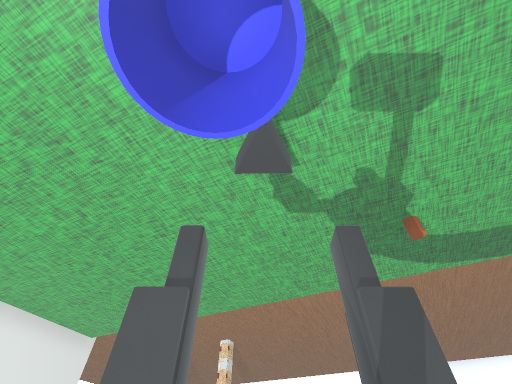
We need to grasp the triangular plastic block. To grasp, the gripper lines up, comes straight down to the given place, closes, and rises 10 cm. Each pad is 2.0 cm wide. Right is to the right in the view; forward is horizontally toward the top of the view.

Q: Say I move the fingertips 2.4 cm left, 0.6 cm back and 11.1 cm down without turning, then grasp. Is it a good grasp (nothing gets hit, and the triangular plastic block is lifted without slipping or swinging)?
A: No
